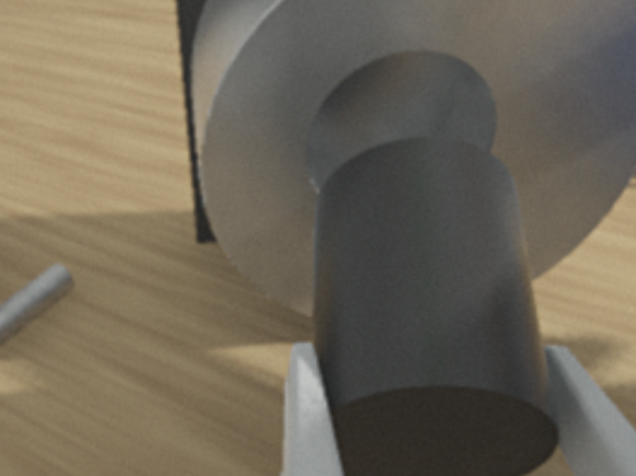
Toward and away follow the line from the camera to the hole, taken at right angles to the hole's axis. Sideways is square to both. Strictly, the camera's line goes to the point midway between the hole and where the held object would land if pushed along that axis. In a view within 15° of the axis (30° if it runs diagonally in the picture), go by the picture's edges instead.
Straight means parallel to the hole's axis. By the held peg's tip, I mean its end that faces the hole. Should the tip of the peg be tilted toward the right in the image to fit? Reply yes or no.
no

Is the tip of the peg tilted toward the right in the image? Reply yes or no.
yes

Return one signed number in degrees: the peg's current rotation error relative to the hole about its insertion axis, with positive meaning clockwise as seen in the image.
7

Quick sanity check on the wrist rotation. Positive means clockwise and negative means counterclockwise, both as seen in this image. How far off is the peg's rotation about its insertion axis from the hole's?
7°

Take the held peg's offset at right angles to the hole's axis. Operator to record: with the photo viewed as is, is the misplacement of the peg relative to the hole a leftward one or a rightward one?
Leftward

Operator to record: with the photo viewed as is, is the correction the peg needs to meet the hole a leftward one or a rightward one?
Rightward

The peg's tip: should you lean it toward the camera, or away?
away

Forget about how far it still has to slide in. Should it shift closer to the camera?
Yes

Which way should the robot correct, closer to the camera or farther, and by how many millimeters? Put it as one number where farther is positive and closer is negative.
-4.6 mm

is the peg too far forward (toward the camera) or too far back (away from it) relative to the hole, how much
too far back, 4.6 mm
